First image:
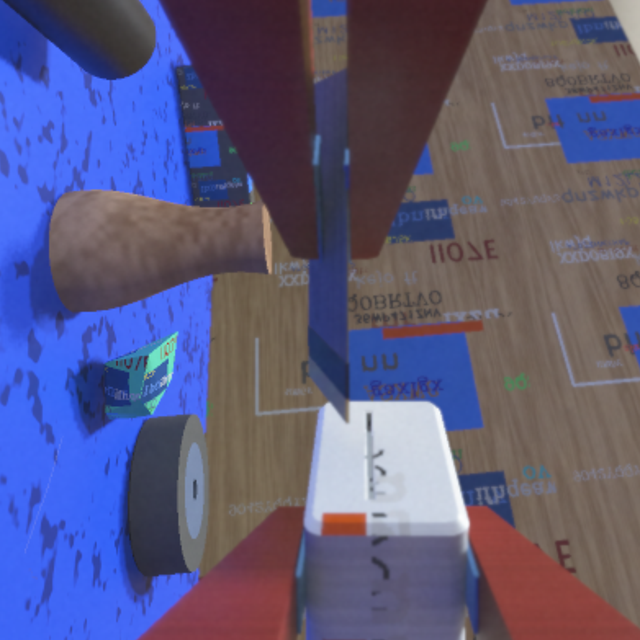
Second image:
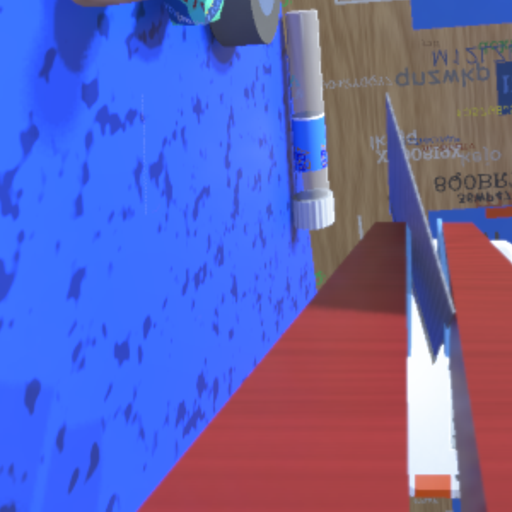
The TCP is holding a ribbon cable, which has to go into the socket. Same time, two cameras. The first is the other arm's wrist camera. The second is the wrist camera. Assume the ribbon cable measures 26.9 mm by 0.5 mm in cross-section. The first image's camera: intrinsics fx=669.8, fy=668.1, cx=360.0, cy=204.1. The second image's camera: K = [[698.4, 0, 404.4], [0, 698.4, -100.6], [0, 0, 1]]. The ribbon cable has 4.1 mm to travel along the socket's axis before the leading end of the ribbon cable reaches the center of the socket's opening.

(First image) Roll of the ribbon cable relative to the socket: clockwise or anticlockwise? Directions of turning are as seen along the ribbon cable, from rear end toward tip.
Anticlockwise
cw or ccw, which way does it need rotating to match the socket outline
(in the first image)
cw
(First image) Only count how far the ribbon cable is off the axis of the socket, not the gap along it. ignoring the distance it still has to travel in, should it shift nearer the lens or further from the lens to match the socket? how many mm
nearer the lens, 11 mm
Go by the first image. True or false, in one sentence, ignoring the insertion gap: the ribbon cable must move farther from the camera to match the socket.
False, it must not move farther from the camera.
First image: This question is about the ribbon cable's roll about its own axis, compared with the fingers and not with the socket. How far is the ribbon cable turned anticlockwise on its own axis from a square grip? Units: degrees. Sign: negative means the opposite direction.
18
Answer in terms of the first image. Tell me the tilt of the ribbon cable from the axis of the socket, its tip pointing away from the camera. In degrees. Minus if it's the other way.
-6
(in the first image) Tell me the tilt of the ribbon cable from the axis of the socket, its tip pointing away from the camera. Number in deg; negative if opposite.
-6
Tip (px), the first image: (326, 396)
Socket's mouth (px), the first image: (369, 449)
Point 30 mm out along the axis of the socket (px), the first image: (369, 273)
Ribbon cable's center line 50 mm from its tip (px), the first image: (325, 119)
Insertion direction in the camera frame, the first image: [0.00, 0.99, 0.16]
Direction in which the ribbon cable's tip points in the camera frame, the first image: [0.00, 1.00, 0.06]
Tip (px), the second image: (410, 282)
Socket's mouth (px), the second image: (451, 354)
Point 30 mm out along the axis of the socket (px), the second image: (464, 355)
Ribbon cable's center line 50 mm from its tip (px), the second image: (416, 208)
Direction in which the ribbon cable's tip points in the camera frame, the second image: [-0.01, 0.62, 0.78]
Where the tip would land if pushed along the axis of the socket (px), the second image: (410, 284)
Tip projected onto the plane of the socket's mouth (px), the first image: (326, 417)
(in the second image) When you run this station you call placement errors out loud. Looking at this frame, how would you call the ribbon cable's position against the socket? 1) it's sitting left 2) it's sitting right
1
